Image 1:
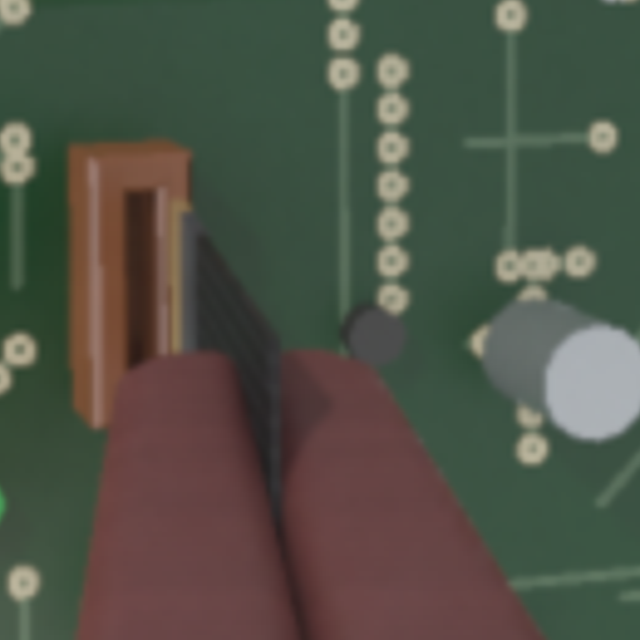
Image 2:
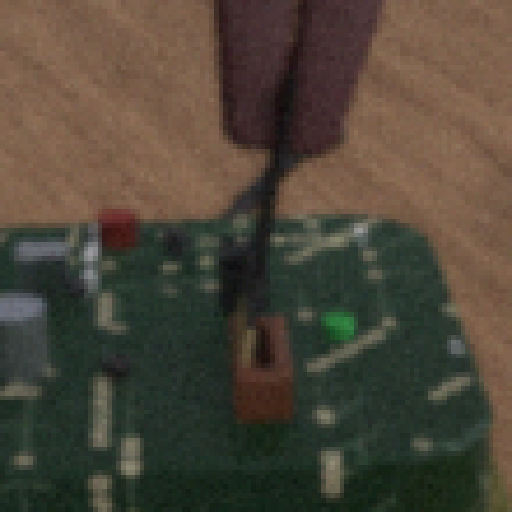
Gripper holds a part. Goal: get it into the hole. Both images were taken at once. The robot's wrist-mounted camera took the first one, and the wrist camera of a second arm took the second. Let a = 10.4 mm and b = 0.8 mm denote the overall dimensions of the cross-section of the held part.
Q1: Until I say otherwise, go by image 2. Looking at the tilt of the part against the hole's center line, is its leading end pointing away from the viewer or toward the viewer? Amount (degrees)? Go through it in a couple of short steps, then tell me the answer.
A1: If it were straight, the part would be seen about 65° from end-on
It's seen about 66° from end-on
Its rear end leans 66 - 65 = 1° away from the viewer, so its leading end points toward the viewer
Answer: 1° toward
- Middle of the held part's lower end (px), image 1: (177, 289)
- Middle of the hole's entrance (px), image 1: (144, 292)
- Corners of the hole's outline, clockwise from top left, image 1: (127, 192), (159, 190), (162, 390), (129, 393)
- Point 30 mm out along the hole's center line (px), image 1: (359, 460)
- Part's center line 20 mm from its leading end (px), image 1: (234, 391)
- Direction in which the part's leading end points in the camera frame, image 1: [-0.01, -0.07, 1.00]
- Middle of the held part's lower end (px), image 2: (242, 344)
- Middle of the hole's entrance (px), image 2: (260, 345)
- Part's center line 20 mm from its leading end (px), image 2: (274, 168)
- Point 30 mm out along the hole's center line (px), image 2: (255, 72)
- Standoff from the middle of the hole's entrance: 0.2 mm
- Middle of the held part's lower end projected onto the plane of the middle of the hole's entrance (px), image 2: (242, 346)
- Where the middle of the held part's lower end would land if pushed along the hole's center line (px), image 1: (176, 288)
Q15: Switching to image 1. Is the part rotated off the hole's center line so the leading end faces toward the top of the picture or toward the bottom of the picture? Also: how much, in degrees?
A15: 0°
